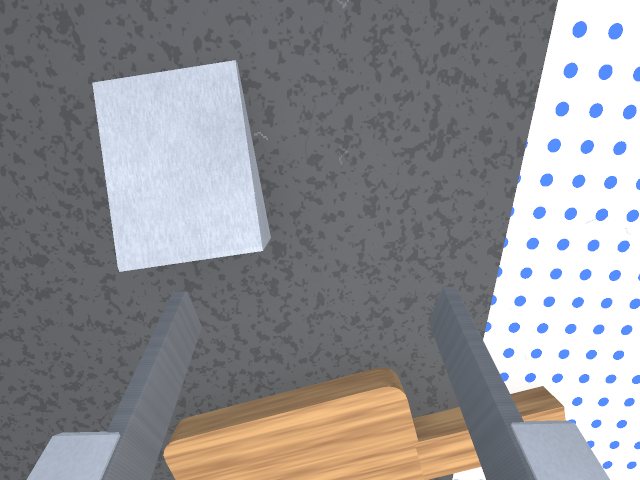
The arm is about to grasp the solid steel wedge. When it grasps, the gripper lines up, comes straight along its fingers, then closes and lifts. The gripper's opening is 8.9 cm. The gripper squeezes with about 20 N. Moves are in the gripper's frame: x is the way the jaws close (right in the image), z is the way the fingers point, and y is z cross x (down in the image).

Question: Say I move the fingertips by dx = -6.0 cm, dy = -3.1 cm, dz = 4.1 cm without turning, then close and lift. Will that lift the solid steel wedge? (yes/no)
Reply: yes
